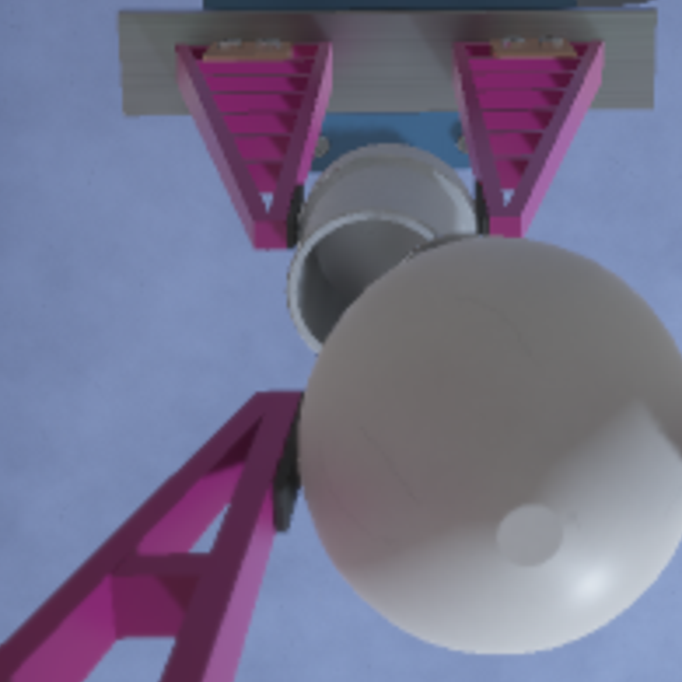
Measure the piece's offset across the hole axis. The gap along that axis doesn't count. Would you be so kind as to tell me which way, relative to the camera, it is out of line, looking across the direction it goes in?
Toward the camera

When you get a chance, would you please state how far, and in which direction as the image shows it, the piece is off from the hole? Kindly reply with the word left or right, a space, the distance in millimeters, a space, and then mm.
right 10 mm

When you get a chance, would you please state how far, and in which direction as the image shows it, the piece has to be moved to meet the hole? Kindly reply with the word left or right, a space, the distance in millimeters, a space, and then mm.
left 10 mm

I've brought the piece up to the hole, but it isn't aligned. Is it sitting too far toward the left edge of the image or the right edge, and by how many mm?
The right edge, 10 mm

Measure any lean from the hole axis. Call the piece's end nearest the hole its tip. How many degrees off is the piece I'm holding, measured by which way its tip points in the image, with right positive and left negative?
-6°

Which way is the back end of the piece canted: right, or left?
It's canted right.

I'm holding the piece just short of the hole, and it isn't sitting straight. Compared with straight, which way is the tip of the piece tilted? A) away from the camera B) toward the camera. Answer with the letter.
A

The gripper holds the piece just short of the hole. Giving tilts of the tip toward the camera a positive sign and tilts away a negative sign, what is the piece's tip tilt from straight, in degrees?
-5°
